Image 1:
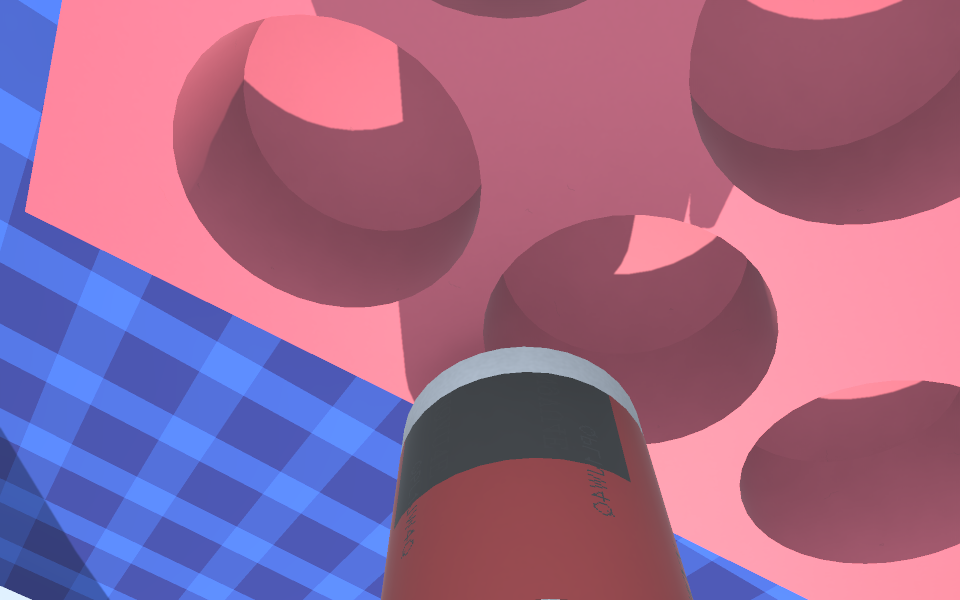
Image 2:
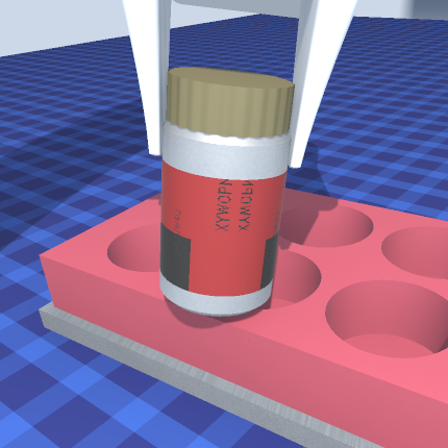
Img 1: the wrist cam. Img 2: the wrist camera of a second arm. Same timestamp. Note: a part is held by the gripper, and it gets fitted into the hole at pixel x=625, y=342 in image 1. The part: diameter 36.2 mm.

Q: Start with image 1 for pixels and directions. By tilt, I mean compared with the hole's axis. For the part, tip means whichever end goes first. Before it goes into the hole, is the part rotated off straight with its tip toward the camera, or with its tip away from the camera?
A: It's rotated with its tip away from the camera.
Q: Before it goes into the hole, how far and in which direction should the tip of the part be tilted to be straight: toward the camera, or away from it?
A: 4° toward the camera
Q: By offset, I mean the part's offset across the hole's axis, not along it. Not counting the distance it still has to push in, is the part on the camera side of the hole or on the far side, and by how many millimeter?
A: On the far side, 15.9 mm.
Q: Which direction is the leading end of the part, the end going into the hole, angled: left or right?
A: left
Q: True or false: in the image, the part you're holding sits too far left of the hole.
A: True
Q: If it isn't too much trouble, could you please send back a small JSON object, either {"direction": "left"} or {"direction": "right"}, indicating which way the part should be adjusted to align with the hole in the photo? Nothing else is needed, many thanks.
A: {"direction": "right"}
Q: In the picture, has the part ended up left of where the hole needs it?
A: Yes
